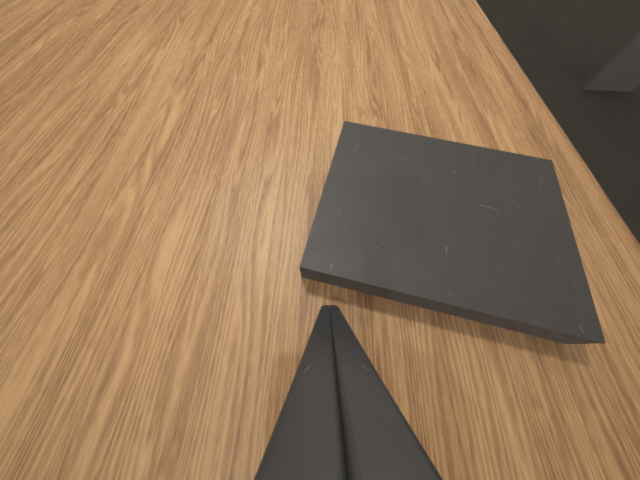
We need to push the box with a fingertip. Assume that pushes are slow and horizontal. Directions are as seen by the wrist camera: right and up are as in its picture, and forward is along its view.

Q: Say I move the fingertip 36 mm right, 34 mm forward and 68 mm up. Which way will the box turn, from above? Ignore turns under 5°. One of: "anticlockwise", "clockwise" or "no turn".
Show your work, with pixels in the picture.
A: The push goes from [329, 308] to [373, 209].
In the picture, it goes mostly up.
The center of mass is at [436, 213].
The push's line passes left of the center of mass.
Pushing up, left of the center of mass, turns it clockwise.
Answer: clockwise
